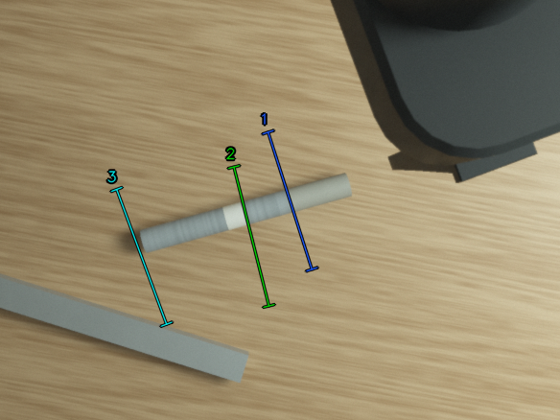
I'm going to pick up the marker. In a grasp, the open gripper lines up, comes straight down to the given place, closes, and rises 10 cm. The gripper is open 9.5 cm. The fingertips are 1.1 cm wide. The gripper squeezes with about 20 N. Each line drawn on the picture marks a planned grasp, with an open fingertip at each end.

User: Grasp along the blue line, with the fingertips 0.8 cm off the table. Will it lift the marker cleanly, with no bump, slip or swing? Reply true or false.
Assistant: true
